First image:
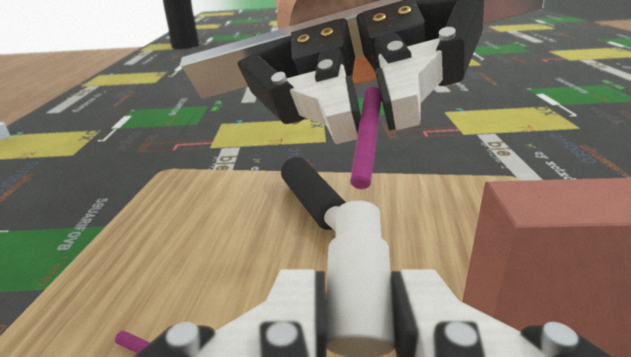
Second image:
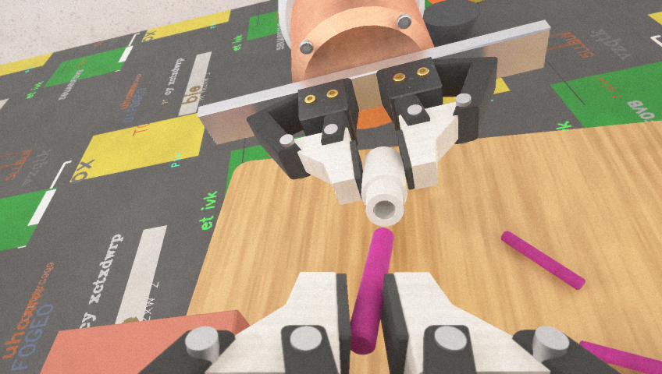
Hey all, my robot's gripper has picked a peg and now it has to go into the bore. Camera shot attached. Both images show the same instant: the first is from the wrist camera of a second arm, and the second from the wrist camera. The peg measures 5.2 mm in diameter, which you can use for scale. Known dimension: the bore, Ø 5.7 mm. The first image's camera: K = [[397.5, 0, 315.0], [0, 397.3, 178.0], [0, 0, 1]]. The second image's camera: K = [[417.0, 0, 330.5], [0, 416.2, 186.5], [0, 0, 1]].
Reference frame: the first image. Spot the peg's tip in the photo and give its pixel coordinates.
(360, 184)

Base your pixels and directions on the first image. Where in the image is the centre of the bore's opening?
(358, 213)

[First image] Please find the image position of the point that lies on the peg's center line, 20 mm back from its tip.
(368, 127)

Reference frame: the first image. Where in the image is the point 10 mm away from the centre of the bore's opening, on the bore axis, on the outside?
(357, 180)

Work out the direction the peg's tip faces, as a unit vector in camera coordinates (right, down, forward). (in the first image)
[-0.18, 0.78, -0.59]

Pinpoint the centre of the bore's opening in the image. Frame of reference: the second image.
(384, 210)

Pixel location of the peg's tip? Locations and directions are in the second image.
(383, 235)

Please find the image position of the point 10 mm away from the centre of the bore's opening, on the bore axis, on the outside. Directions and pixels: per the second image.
(385, 231)

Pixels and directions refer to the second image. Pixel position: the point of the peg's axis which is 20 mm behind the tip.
(372, 288)

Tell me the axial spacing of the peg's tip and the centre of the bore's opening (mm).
9.7 mm

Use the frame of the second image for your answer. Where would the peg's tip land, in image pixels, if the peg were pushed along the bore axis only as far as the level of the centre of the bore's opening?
(383, 215)

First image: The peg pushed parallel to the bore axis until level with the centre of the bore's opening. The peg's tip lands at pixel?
(360, 216)

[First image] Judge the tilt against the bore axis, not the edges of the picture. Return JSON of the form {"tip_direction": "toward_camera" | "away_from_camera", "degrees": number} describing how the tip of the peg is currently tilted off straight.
{"tip_direction": "away_from_camera", "degrees": 2}

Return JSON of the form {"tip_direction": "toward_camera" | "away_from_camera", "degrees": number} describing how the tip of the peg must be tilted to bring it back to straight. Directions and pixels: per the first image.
{"tip_direction": "toward_camera", "degrees": 2}

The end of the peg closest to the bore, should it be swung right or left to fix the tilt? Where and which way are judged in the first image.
It should be swung right.

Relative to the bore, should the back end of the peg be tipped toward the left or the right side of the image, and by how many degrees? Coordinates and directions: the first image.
Toward the left side, 7 degrees

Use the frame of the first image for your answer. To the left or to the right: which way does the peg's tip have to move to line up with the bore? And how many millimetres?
Left, 0.5 mm

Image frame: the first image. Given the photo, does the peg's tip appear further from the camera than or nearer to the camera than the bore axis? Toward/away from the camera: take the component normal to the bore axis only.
Further

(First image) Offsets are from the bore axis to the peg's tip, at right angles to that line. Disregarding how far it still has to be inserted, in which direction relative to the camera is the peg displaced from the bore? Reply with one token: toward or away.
away

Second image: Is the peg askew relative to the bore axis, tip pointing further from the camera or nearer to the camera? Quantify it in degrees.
Further, 1°
